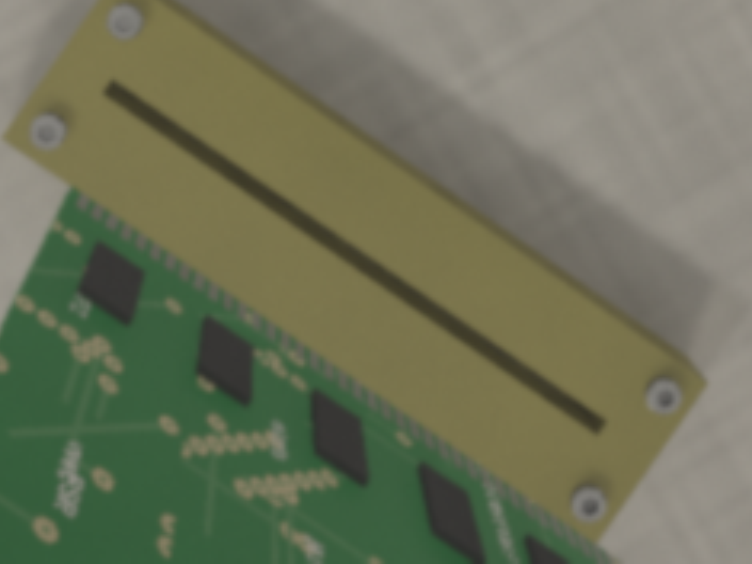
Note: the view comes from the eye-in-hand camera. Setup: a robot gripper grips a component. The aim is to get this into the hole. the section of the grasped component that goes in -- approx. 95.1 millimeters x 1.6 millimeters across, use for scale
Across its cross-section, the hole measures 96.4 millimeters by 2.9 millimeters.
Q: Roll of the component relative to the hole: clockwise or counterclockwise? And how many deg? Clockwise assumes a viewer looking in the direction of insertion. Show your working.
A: Across its leading end, its midline runs from (400, 426) to (408, 415)
Matched to the hole, that would run from (400, 426) to (408, 415)
So it's rolled about 0°
Answer: 0°
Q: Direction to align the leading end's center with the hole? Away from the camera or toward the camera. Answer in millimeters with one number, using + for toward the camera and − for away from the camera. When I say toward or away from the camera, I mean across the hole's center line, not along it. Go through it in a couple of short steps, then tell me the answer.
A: Leading end at (404, 420), hole at (356, 258)
Gap along the axis ≈ 44.5 mm
Pushed straight in, it lands at (366, 255)
Its miss has a component of 1.1 px toward the camera
Scale that way ≈ 6.27 px/mm
Offset = 1.1 / 6.27 = 0.2 mm
Answer: -0.2
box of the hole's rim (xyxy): [107, 82, 601, 432]
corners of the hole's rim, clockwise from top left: (118, 82), (601, 417), (591, 432), (107, 97)
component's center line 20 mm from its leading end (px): (430, 543)
